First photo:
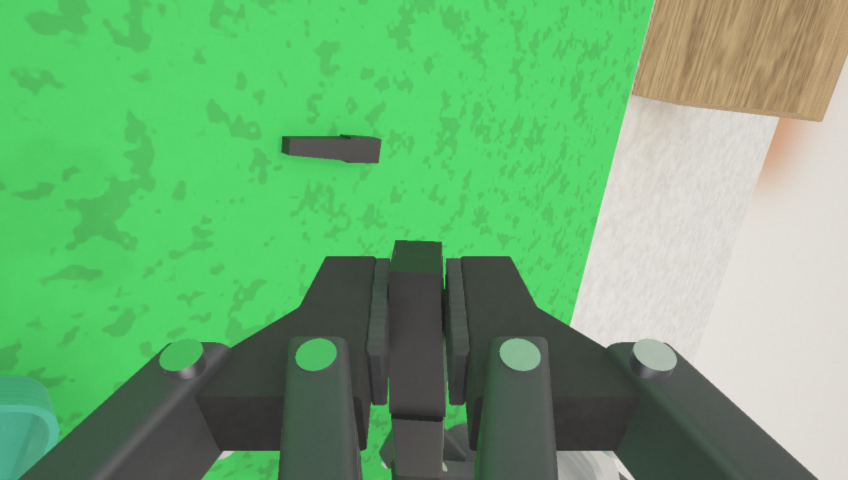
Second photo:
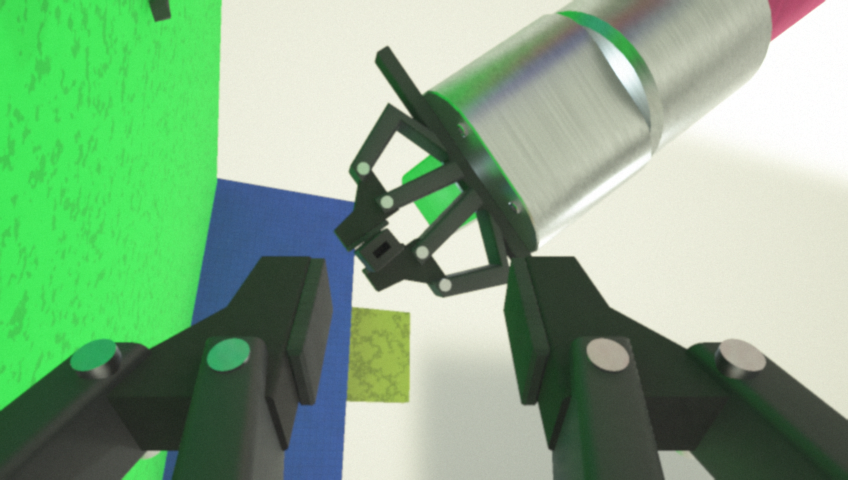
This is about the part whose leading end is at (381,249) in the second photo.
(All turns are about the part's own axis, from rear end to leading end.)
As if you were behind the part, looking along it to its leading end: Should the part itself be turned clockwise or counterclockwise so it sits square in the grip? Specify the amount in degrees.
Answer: counterclockwise, 5°
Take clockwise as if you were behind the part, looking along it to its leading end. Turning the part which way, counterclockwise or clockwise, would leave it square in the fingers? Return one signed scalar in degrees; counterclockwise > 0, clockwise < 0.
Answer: 5
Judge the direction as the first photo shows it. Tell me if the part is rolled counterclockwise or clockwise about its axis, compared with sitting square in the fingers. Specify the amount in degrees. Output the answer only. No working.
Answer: clockwise, 5°
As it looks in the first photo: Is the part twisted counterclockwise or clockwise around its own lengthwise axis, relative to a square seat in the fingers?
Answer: clockwise
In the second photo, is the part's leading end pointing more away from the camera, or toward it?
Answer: toward
